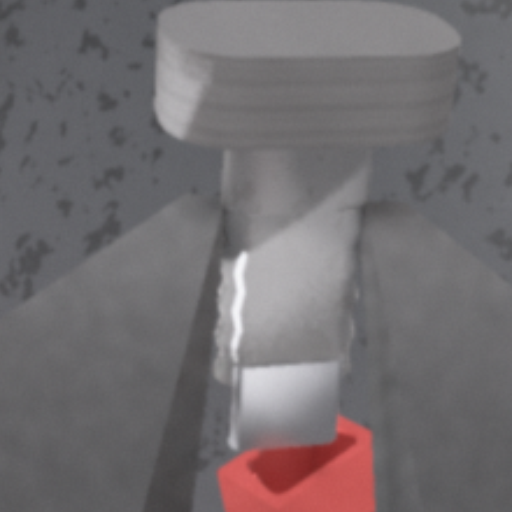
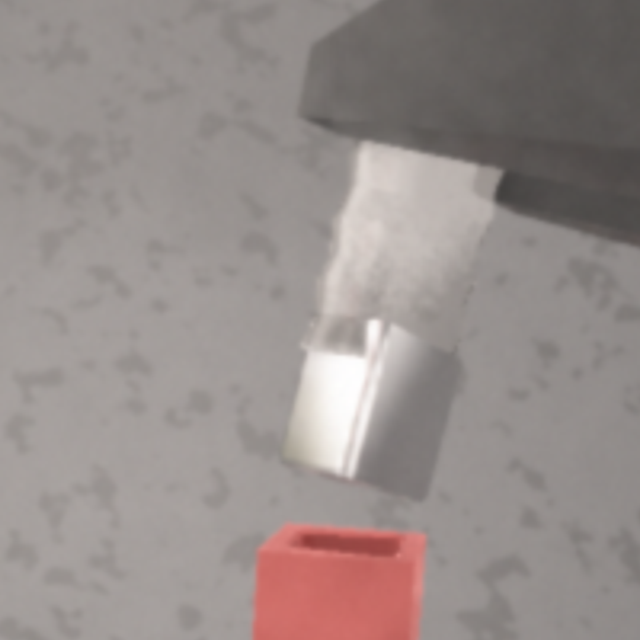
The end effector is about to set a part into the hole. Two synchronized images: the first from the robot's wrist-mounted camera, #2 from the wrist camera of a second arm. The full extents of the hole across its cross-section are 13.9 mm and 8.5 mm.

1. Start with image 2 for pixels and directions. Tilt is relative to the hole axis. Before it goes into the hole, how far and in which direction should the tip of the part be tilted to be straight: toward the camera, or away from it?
8° away from the camera

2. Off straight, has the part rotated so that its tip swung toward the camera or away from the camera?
Toward the camera

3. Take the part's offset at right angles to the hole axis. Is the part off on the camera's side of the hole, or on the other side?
the camera's side

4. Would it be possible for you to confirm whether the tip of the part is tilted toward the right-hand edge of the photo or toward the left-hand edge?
It is tilted toward the left-hand edge.
